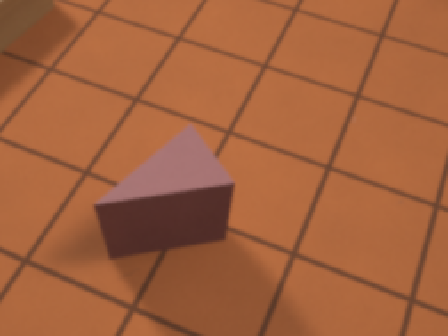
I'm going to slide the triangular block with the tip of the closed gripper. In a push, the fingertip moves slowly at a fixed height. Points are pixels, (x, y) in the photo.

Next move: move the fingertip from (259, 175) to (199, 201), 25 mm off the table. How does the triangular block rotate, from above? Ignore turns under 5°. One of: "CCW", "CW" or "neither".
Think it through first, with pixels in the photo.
In the photo, it goes mostly left.
The center of mass is at (174, 201). Projected to the push's height, it's at (174, 195).
The push's line passes below the center of mass.
Pushing left, below the center of mass, turns it clockwise.
Answer: CW
